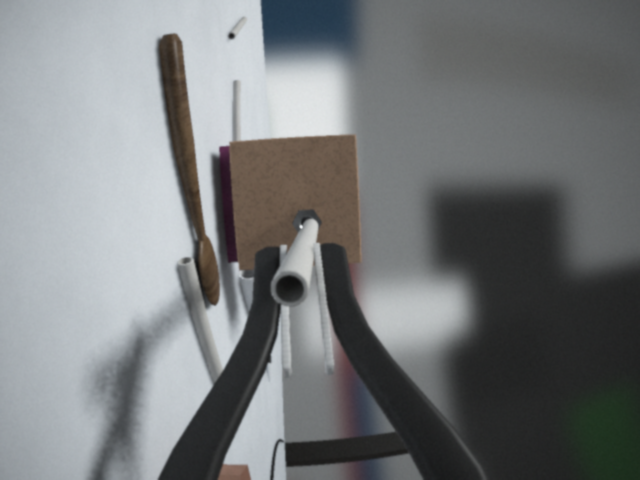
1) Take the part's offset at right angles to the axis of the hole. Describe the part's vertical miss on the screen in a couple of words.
Too far up

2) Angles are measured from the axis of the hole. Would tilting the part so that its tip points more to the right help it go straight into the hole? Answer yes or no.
no

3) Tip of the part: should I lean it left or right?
Left.
